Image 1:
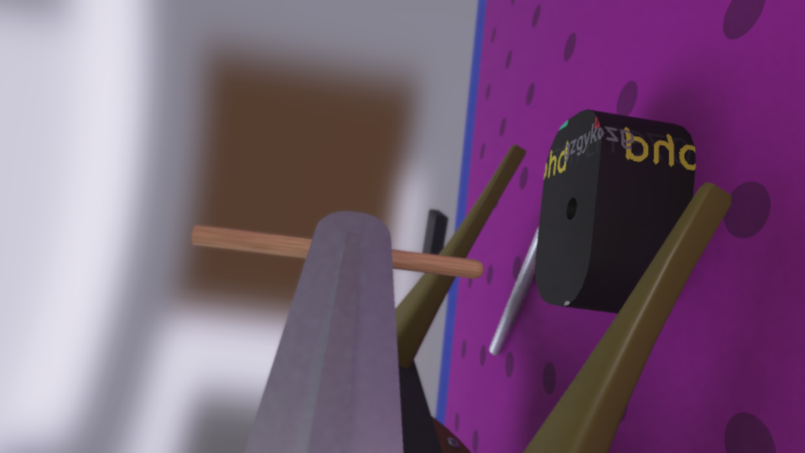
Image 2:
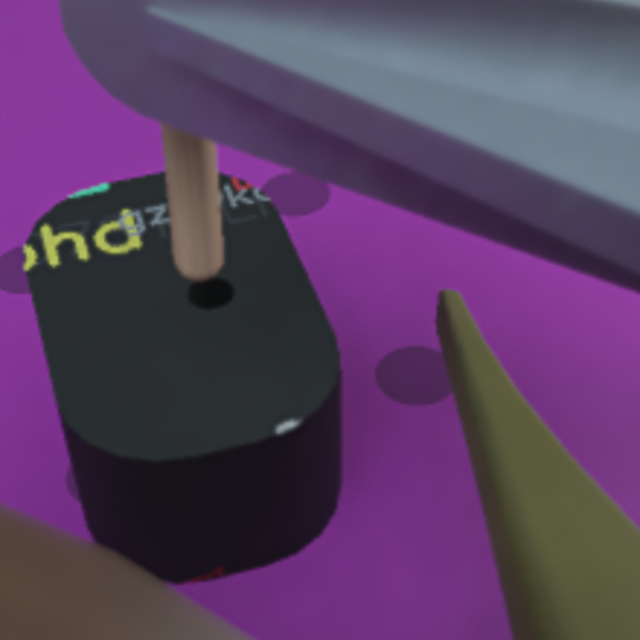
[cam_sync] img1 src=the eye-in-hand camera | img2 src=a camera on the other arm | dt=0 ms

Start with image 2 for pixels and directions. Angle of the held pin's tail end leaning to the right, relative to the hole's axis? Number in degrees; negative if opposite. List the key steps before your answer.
Tip at [200, 274]
10 mm back along its center line: [193, 190]
If it were straight, that would be at [190, 190]
The difference has a component of 2.2 px to the right
At about 11.18 px/mm, that's 2.2 / 11.18 = 0.2 mm
Its tail end leans asin(0.2 / 10) = 1° that way, so its tip points to the left
=> 1
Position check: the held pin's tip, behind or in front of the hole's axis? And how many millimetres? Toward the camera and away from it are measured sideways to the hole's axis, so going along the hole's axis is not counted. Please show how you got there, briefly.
Image 2: tip at [200, 274], hole at [210, 293]
Image 1: tip at [483, 270], hole at [571, 208]
Let g be the gap along the axis, d the offset away from image 2's camera, and s the offset to the right in image 2
s ≈ -0.9 mm
In image 2 it looks 1.9 mm out along the axis: 0.74 g + 0.67 d = 1.9
In image 1 it looks 17.8 mm across the axis (down is positive): -1.0 d - 0.01 s = 17.8
Solving: g = 18.7 mm, d = -17.8 mm
=> 17.8 mm in front
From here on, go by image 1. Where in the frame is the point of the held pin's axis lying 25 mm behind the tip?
[381, 257]
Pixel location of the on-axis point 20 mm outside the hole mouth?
[490, 196]
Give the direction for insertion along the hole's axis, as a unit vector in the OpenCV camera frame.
[0.99, 0.14, 0.08]
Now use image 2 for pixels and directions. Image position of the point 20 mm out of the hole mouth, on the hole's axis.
[195, 151]
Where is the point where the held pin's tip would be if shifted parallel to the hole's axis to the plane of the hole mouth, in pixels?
[214, 406]
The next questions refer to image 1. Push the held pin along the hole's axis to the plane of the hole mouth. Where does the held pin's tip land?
[557, 280]
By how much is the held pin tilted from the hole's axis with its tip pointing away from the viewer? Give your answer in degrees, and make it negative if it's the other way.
1
